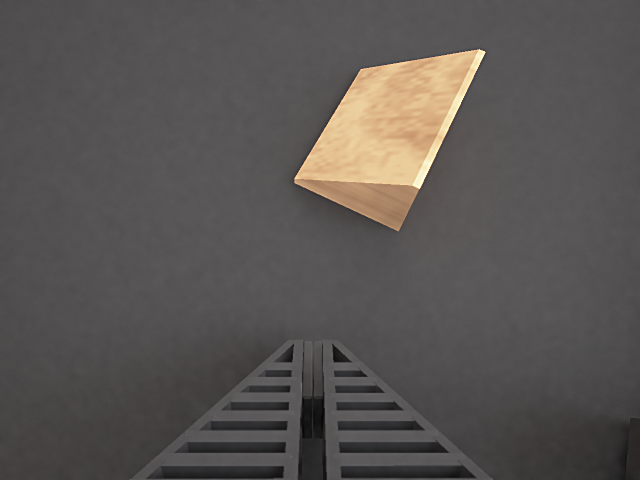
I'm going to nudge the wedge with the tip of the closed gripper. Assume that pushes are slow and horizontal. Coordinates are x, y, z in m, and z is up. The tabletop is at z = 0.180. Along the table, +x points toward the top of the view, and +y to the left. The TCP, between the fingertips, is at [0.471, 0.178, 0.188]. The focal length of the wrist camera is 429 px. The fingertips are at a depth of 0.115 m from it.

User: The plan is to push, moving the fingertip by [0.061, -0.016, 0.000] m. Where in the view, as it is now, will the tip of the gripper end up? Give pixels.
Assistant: [363, 163]

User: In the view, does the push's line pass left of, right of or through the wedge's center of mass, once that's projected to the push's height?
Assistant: Left of it

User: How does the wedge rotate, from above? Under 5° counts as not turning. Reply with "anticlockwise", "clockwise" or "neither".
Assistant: clockwise
